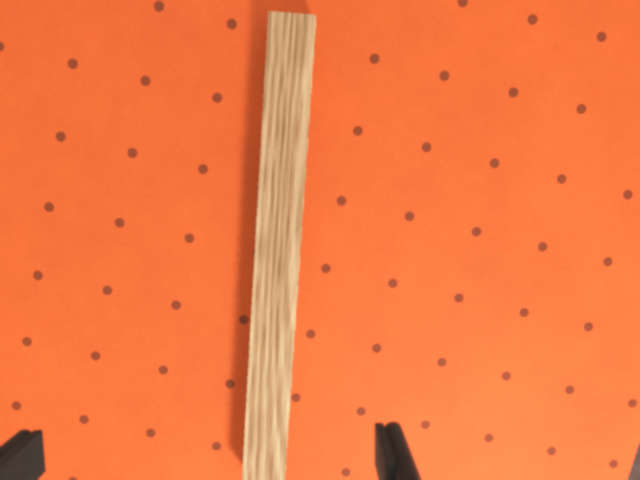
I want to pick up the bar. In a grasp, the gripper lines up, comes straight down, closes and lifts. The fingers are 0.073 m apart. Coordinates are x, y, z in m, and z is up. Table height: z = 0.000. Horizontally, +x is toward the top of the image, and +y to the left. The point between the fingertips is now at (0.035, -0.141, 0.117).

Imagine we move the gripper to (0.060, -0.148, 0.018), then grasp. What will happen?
The fingers miss it, and close on air.

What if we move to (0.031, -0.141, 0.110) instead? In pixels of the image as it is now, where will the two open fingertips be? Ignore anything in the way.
(64, 450) and (369, 443)

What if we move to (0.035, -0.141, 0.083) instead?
(114, 383) and (358, 378)

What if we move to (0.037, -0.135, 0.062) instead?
(122, 351) and (333, 347)
